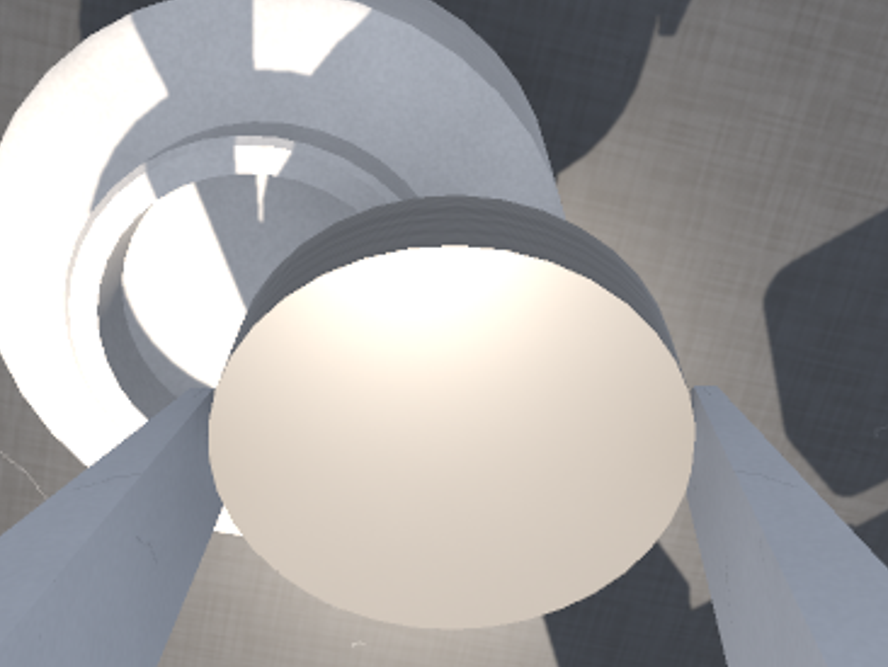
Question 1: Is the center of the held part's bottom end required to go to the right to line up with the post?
no
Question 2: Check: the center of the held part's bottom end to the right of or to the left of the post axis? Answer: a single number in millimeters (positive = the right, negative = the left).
26.9
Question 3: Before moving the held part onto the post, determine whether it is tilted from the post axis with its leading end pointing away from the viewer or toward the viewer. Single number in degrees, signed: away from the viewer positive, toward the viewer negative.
-9
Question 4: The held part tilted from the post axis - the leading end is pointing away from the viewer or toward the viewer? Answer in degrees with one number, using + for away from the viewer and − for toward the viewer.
-9
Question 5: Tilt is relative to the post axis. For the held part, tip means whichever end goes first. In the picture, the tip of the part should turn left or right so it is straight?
right
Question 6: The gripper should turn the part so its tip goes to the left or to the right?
So the tip goes to the right.
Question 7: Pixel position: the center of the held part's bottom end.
[456, 394]
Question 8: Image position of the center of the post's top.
[260, 328]
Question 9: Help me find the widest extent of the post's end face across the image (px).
381
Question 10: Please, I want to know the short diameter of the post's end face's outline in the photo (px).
339
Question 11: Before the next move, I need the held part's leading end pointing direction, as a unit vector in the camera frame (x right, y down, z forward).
[-0.04, -0.48, 0.88]
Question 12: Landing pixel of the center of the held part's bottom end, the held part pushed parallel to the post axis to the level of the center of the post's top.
[457, 371]
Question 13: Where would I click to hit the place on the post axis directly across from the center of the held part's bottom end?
[248, 350]
